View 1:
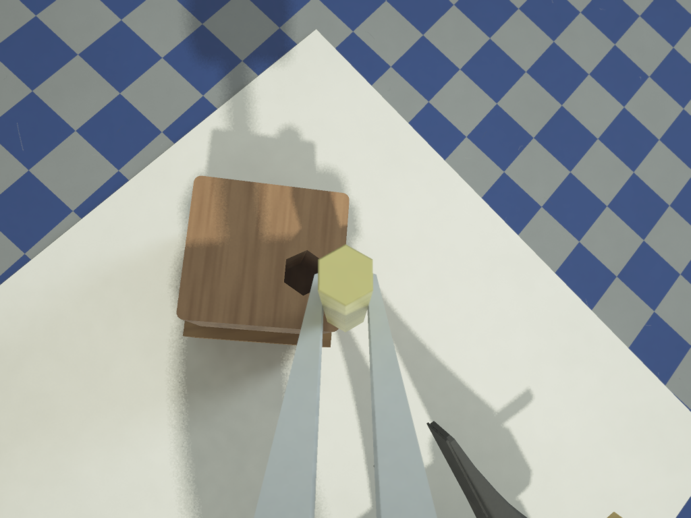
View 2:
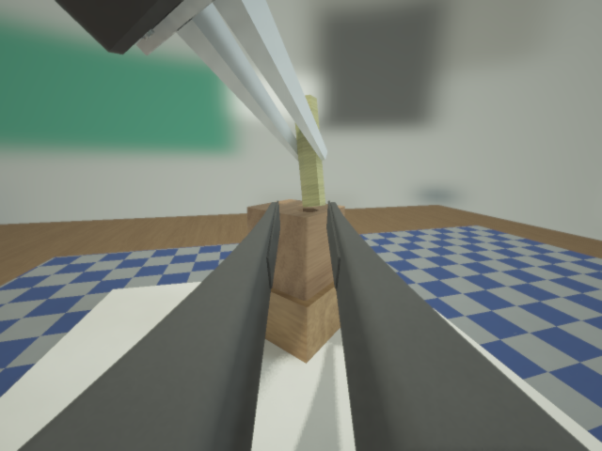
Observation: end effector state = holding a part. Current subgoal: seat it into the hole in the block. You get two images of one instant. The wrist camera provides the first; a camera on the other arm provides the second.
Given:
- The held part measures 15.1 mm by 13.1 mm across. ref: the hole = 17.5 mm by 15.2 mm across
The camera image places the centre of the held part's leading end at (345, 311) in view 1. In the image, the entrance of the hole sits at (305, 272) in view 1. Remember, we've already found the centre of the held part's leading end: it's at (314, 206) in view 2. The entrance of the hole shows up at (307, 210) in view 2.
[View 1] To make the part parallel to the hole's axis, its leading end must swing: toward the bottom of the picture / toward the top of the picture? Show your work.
Leading end at (345, 311)
50 mm back along its center line: (345, 287)
If it were straight, that would be at (375, 299)
The difference has a component of 11.9 px toward the top of the picture
At about 3.7 px/mm, that's 11.9 / 3.7 = 3.2 mm
Its top leans asin(3.2 / 50) = 4° that way, so its leading end points toward the bottom of the picture
Answer: Up
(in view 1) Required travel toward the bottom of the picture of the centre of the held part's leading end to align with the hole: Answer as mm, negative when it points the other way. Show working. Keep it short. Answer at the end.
Leading end at (345, 311), hole at (305, 272)
Gap along the axis ≈ 6.8 mm
Pushed straight in, it lands at (342, 312)
Its miss has a component of 39.6 px toward the bottom of the picture
Scale that way ≈ 2.65 px/mm
Offset = 39.6 / 2.65 = 14.9 mm
Answer: -14.9
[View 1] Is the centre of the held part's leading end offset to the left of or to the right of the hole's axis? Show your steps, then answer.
Leading end at (345, 311), hole at (305, 272)
Gap along the axis ≈ 6.8 mm
Pushed straight in, it lands at (342, 312)
Its miss has a component of 37.7 px right
Scale that way ≈ 2.64 px/mm
Offset = 37.7 / 2.64 = 14.3 mm
Answer: Right
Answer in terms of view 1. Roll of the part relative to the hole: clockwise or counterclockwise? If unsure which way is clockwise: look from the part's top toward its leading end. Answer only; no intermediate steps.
Counterclockwise
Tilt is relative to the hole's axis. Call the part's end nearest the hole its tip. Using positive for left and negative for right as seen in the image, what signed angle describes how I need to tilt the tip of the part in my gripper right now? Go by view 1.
9°
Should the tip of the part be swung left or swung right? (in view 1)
It should be swung left.
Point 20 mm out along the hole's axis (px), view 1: (310, 264)
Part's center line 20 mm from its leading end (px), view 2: (311, 175)
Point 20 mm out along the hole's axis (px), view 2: (307, 182)
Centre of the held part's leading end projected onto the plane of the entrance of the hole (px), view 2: (314, 216)
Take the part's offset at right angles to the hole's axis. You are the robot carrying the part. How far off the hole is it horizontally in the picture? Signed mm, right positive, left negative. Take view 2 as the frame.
+4.6 mm
